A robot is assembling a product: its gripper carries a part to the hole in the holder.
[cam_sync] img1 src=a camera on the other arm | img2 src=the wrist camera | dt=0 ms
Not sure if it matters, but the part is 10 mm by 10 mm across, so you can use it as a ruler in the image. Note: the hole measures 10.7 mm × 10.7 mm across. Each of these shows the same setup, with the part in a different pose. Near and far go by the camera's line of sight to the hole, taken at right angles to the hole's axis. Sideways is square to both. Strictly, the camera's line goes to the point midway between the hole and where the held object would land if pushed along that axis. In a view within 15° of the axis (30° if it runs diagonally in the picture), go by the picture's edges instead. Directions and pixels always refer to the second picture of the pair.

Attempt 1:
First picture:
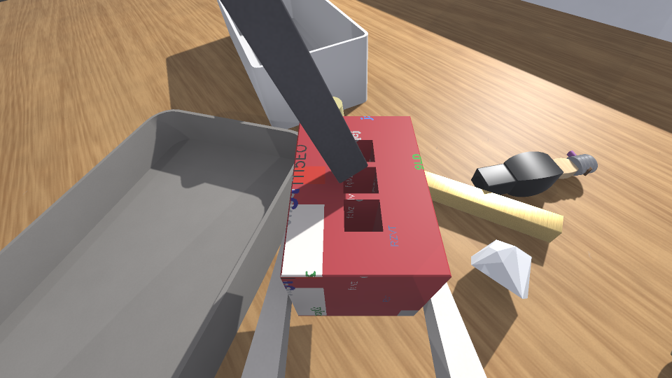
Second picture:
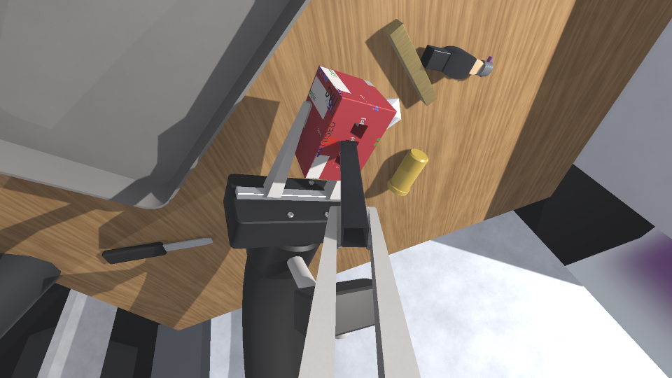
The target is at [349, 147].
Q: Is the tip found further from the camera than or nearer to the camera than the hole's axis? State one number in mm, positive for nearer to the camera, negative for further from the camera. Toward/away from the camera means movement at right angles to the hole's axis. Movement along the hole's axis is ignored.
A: 4
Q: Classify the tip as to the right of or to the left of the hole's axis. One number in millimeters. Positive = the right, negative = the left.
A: -1
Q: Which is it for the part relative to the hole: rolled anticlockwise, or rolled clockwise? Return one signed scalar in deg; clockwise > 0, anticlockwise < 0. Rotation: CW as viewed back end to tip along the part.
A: -21
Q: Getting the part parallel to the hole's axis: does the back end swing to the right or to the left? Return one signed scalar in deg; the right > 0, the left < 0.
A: 10
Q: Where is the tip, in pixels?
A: [348, 148]

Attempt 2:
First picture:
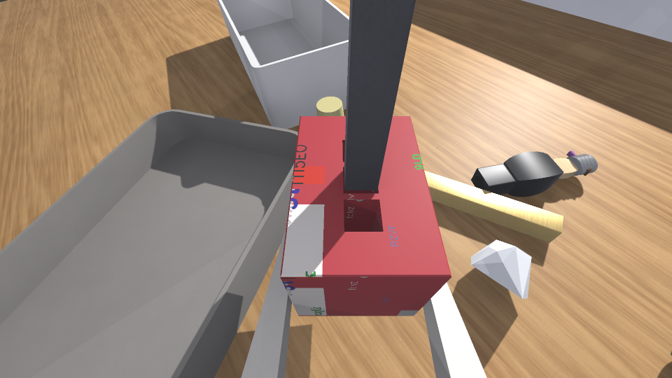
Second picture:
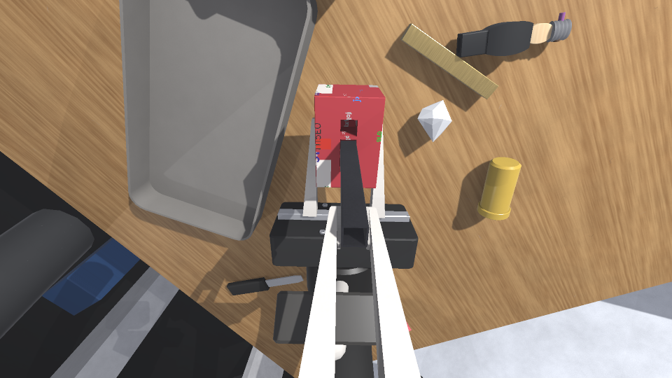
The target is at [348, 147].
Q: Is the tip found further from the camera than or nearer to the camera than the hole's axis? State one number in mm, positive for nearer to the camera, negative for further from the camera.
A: 0
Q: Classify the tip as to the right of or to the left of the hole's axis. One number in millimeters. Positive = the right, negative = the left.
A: 0
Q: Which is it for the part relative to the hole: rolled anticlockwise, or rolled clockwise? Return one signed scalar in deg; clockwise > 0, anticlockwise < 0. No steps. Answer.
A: 0
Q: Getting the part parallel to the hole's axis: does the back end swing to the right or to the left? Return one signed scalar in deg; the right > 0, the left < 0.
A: 0
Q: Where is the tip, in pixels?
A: [348, 148]

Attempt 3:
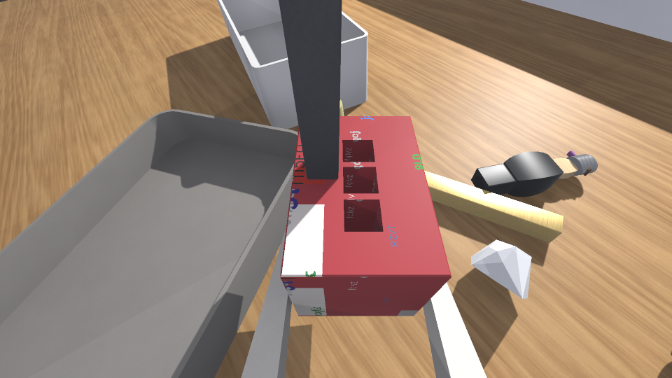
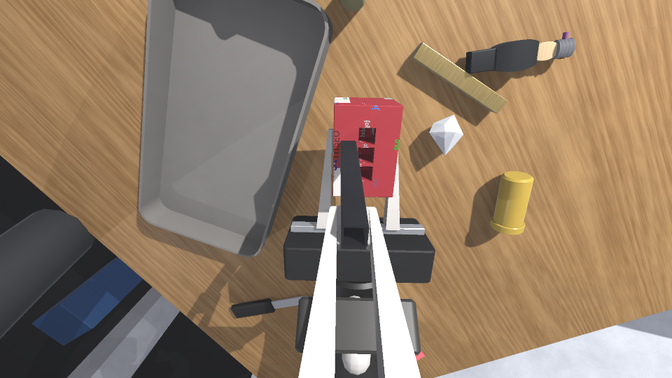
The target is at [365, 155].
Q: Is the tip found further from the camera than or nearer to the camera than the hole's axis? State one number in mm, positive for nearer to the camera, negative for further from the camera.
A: 8
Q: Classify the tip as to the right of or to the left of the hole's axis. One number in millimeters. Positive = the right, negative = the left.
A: -10
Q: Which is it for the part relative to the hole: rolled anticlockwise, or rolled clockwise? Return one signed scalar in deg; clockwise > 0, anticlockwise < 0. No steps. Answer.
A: 0
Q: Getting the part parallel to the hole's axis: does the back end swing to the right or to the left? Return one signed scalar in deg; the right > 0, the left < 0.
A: 1
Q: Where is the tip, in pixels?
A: [348, 148]

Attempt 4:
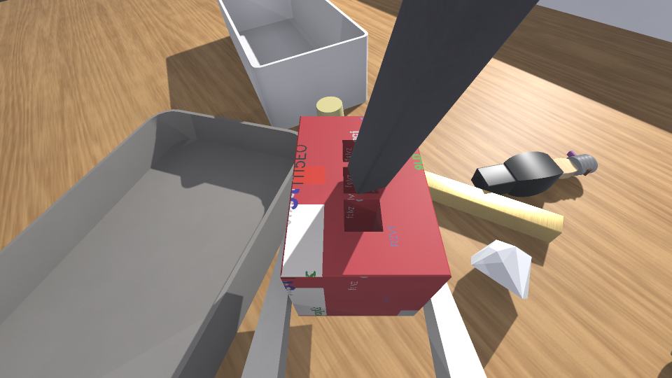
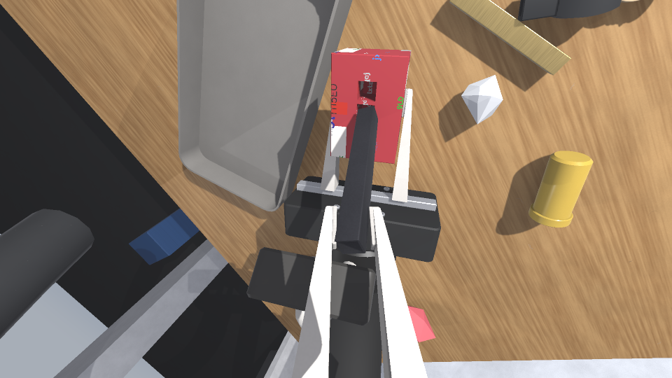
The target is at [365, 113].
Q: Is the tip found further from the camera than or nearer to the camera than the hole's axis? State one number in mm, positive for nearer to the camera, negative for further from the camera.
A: 1
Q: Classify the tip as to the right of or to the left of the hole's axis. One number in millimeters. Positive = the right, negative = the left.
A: 2
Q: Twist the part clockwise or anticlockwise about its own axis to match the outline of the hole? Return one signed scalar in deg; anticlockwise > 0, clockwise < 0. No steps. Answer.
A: -18
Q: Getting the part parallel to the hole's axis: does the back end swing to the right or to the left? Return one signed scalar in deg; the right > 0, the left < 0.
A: -13
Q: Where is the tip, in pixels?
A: [368, 114]

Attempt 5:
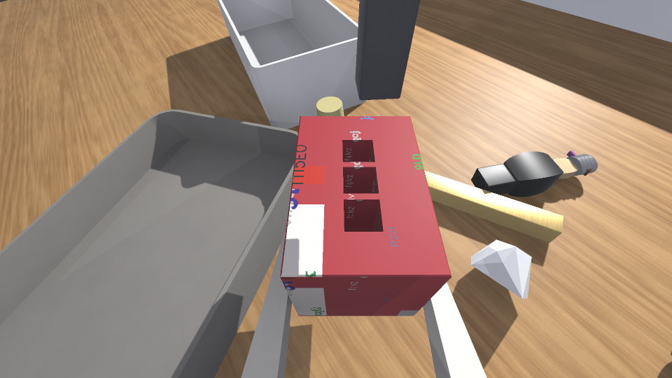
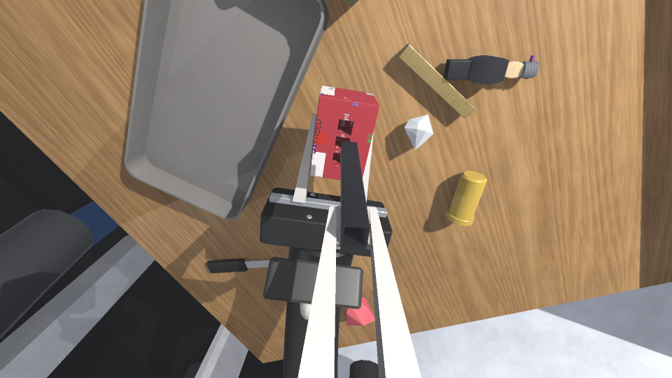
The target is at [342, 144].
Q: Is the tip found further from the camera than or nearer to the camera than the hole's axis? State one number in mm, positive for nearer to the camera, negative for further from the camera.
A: 7
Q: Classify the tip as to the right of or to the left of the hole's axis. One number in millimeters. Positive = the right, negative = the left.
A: 4
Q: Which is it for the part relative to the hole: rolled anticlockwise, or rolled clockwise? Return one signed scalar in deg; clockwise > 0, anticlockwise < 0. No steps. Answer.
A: -4
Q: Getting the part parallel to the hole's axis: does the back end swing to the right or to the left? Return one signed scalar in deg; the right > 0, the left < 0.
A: 0
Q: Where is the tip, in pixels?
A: [348, 148]

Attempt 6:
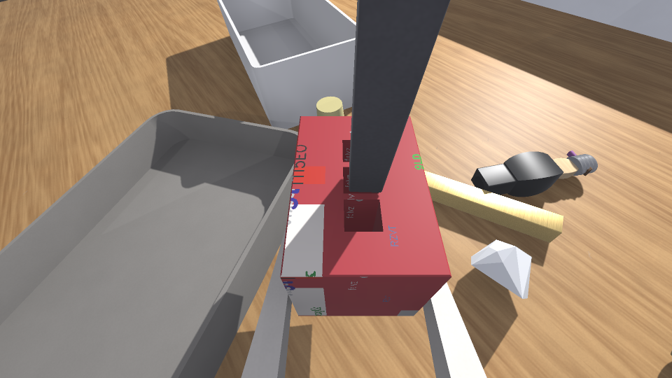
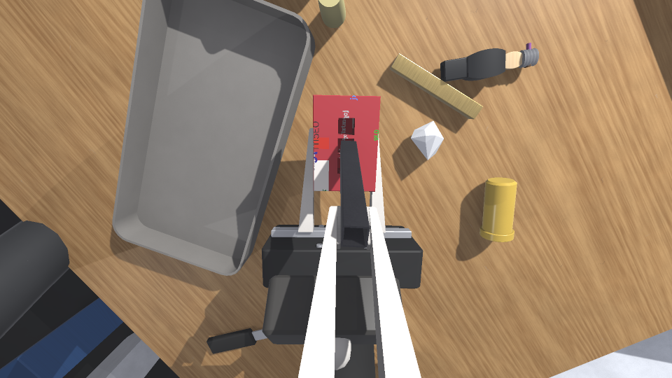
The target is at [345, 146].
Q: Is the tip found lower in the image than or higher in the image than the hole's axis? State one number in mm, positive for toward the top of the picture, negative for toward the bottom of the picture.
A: -1
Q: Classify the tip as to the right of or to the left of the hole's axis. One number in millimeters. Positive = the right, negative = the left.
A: 1
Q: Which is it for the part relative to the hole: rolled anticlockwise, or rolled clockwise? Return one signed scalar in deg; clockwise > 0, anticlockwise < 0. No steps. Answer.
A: 2
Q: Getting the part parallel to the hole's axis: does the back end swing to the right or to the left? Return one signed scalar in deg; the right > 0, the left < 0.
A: 2
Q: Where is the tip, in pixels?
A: [348, 148]
